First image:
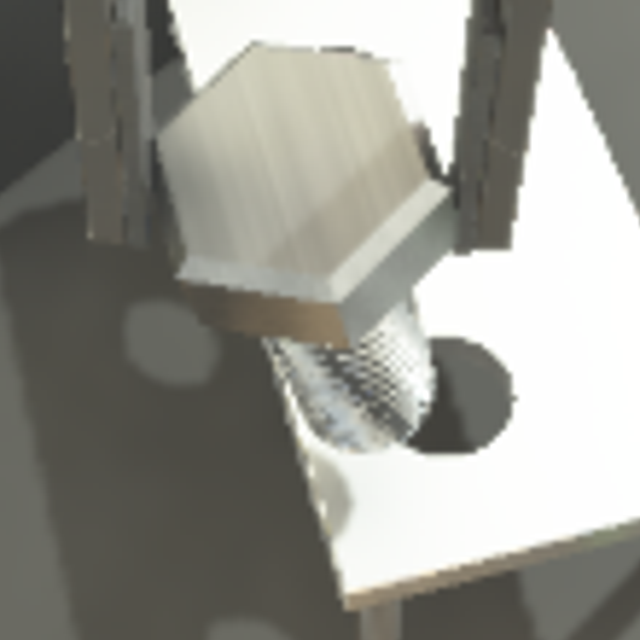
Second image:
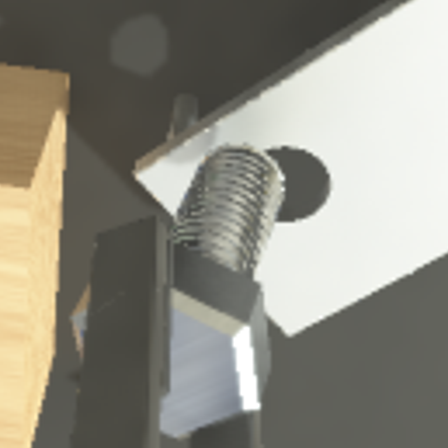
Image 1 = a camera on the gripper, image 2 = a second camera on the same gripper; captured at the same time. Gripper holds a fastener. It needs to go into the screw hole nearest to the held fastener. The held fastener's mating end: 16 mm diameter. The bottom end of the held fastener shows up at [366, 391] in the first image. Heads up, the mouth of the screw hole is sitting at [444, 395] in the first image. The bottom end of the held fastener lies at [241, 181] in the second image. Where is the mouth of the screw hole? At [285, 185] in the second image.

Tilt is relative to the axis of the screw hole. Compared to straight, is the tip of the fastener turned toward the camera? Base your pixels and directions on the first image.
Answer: No
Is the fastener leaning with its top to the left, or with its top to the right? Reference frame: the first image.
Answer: Top to the left
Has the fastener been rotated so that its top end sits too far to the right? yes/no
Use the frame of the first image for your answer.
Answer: no
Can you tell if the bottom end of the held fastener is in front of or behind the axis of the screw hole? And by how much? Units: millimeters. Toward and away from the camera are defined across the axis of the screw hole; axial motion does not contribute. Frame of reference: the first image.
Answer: in front, 5.1 mm
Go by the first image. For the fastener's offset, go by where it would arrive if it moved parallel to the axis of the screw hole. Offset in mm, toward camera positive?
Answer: 5.1 mm
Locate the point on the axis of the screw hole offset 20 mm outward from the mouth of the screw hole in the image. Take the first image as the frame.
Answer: [450, 300]
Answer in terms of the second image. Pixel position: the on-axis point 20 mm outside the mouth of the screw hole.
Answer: [284, 252]
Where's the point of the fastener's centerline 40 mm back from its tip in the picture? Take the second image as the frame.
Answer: [183, 318]
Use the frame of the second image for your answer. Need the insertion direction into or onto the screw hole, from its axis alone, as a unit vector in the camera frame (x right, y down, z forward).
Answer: [0.09, -0.57, 0.81]
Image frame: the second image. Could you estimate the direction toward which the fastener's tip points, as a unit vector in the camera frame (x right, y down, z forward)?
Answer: [0.26, -0.50, 0.82]
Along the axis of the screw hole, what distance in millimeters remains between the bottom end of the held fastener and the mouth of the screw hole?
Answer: 8.7 mm
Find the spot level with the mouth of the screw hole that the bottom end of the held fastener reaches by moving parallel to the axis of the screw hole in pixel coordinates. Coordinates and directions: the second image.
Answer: [243, 153]
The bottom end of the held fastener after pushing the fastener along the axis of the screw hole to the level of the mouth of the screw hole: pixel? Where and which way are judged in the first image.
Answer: [366, 430]
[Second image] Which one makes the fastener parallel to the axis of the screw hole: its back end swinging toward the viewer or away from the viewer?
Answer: away
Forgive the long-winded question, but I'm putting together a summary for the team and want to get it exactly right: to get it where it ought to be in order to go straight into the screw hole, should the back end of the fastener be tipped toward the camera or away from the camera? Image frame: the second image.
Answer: Away
